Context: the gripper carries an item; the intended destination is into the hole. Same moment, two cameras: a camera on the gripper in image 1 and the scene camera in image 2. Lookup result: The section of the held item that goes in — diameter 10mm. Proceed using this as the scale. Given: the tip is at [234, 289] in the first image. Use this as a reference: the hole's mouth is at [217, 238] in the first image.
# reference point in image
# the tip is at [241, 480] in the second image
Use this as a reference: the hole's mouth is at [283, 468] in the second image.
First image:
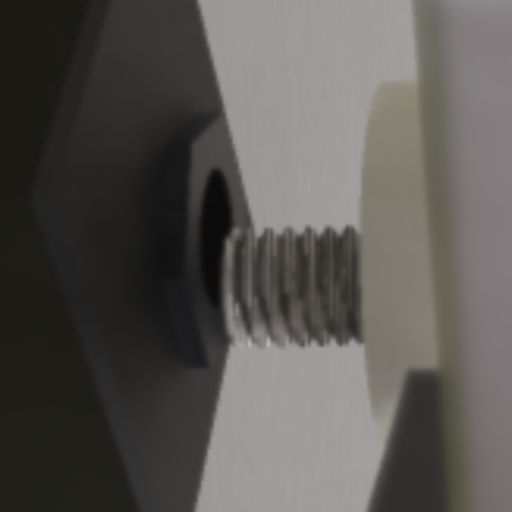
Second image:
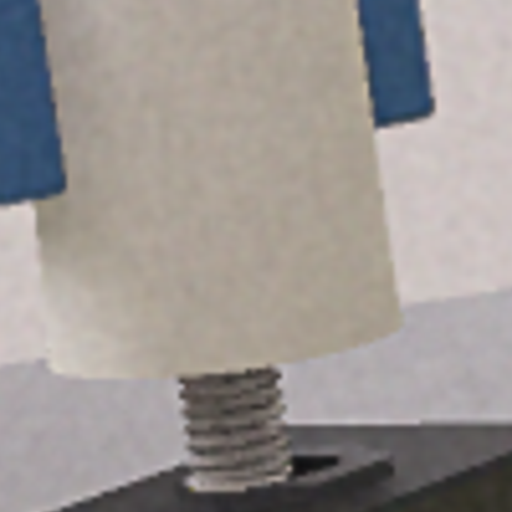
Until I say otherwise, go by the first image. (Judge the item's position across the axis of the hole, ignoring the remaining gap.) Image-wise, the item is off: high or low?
Low
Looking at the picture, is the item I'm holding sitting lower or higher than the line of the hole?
lower
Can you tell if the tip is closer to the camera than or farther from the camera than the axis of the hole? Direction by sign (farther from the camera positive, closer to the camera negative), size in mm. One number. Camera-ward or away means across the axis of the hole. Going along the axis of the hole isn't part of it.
4.4
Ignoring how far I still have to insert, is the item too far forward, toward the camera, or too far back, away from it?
It's too far back.
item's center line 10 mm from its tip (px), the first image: [359, 285]
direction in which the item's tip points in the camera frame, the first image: [-1.00, 0.03, 0.02]
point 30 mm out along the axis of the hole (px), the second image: [235, 151]
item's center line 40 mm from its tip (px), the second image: [191, 50]
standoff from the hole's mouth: 0.3 mm
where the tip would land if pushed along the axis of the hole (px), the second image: [242, 484]
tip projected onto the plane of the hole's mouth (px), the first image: [230, 289]
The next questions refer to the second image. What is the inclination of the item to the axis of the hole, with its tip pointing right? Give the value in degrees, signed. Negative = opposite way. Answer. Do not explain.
-2
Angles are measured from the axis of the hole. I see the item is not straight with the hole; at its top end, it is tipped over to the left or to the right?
It is tipped to the right.
